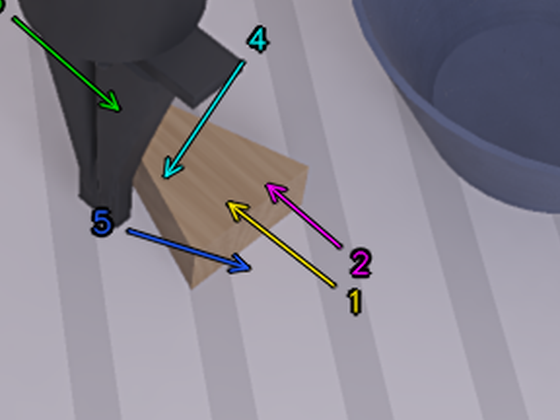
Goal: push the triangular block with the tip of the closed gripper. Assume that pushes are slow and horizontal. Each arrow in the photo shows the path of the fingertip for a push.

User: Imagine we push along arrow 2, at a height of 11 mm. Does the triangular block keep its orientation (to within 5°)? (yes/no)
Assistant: no
